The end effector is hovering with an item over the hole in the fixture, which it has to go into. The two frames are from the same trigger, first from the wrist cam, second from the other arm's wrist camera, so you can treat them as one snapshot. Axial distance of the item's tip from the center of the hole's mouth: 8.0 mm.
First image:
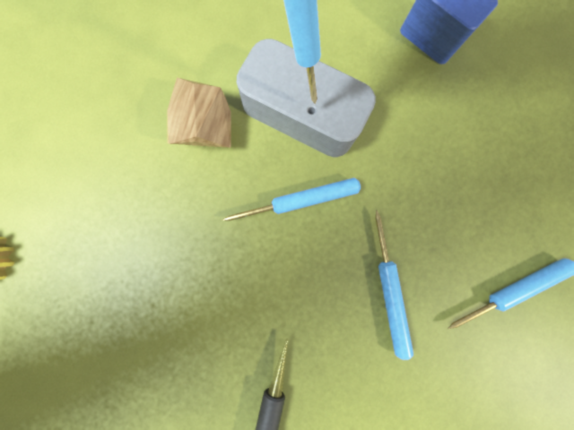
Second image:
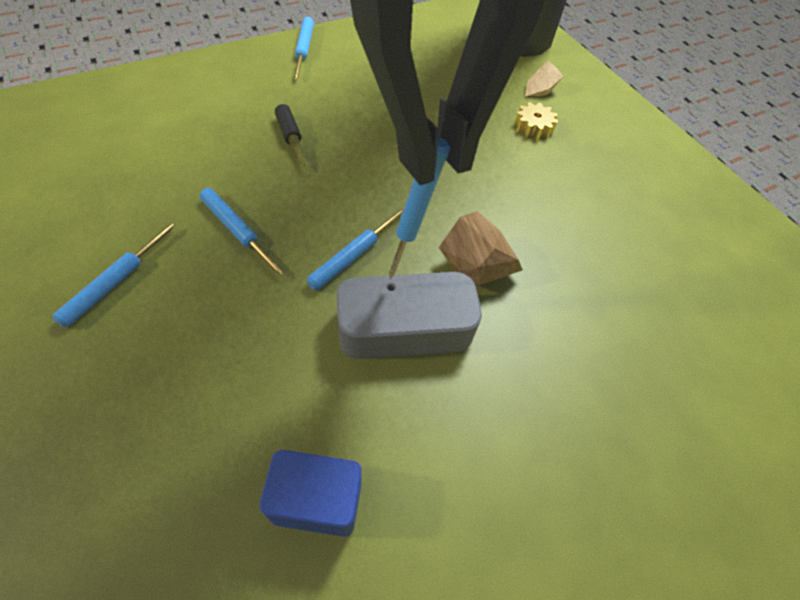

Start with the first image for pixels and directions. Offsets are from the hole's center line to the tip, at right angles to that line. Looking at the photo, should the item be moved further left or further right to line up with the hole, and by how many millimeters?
Further left, 1.2 mm
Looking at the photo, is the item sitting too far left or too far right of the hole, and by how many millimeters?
Too far right, 1.2 mm
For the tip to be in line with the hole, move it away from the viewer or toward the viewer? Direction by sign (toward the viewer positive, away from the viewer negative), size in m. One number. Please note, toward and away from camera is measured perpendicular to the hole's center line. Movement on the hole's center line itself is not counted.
-0.0006
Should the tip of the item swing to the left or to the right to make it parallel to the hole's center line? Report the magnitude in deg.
12 degrees left
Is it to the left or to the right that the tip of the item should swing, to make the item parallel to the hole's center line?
Left
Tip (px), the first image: (315, 103)
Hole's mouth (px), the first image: (311, 109)
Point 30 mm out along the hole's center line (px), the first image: (318, 78)
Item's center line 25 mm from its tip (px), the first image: (310, 75)
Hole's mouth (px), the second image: (391, 287)
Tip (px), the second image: (389, 279)
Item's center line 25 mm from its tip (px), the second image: (400, 250)
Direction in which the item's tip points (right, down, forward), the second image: [-0.24, 0.60, 0.76]
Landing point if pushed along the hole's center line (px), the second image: (389, 286)
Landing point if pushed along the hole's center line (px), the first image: (313, 111)
